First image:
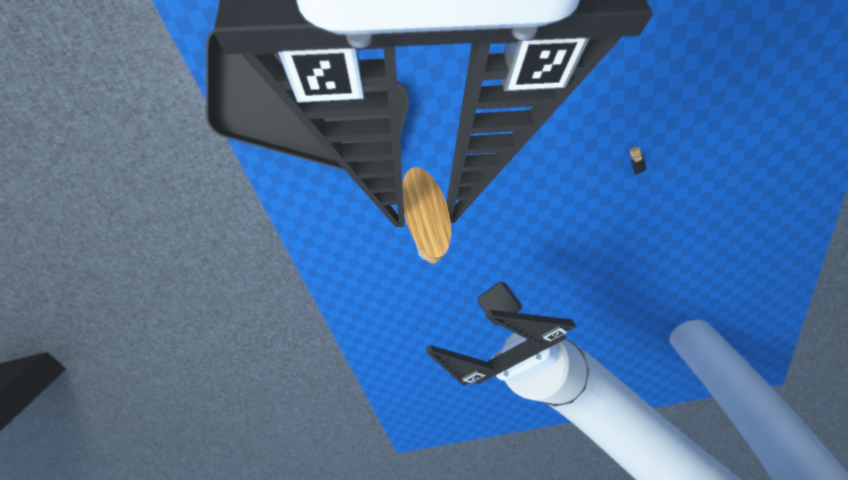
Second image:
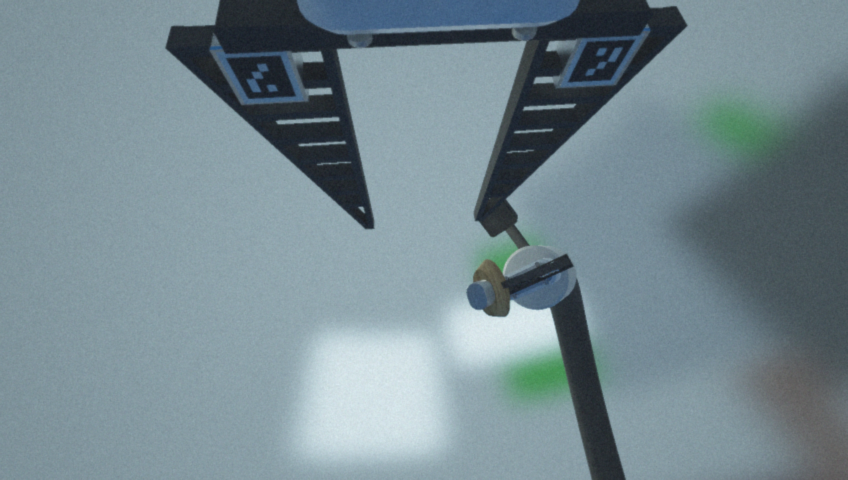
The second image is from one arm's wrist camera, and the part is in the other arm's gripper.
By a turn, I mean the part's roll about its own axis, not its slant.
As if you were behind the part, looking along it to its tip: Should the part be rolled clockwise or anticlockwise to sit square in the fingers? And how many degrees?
9 deg clockwise

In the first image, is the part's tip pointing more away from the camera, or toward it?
away

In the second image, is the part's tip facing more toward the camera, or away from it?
toward

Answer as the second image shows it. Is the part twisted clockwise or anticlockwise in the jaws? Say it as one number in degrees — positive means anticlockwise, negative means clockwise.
-9

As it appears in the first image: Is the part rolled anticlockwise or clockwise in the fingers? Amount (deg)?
9 deg anticlockwise

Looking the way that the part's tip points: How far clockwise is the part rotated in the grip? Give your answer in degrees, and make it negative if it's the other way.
-9
